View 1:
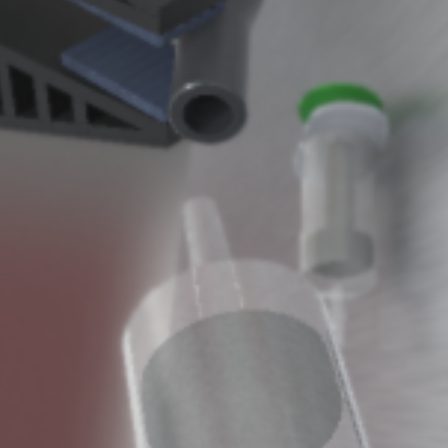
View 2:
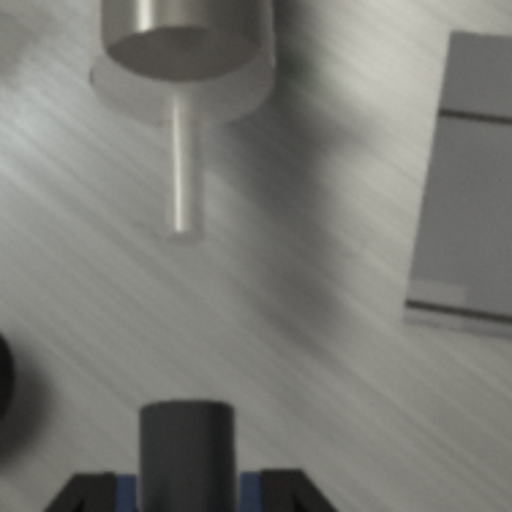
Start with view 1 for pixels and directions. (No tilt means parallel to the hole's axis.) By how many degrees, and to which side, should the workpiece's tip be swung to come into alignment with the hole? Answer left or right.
11 degrees, right

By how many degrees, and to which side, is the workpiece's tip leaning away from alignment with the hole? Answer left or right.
11 degrees, left

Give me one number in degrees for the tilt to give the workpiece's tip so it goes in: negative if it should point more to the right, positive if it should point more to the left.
-11°
